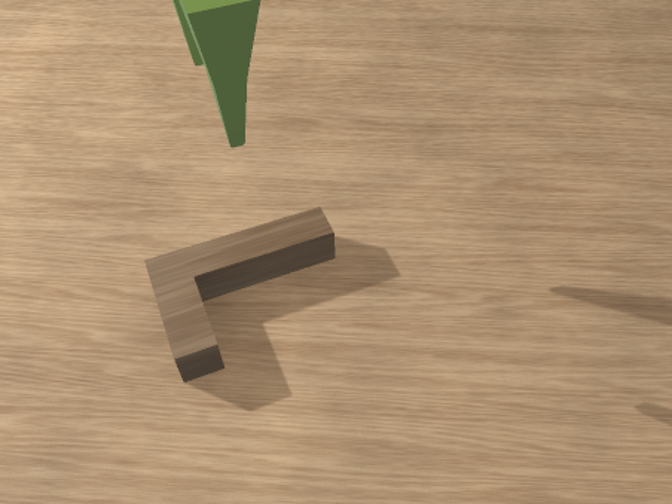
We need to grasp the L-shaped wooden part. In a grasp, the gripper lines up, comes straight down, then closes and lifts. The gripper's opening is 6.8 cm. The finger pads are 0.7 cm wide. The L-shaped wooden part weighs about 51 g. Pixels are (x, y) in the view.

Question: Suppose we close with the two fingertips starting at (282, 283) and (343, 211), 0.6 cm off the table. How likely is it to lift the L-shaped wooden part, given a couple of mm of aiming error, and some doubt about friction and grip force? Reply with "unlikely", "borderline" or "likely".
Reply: unlikely
